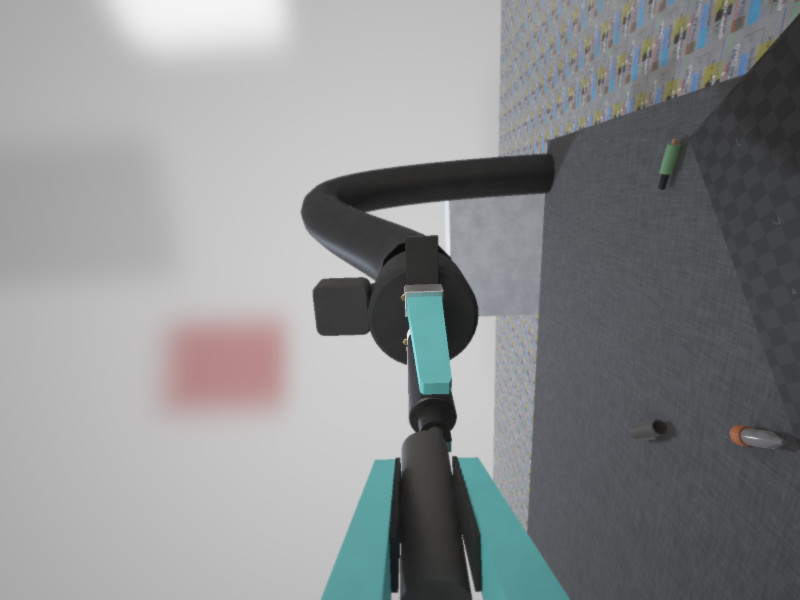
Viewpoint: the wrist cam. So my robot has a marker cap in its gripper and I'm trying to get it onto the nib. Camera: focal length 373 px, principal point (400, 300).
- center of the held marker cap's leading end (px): (424, 449)
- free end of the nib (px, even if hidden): (436, 445)
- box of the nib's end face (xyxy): [430, 441, 441, 449]
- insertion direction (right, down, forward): [0.01, -0.30, 0.95]
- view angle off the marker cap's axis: 39°
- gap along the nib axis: 2 mm
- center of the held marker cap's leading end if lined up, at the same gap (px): (436, 449)
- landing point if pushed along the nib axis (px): (424, 445)
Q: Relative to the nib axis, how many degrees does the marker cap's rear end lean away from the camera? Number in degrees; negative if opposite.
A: 0
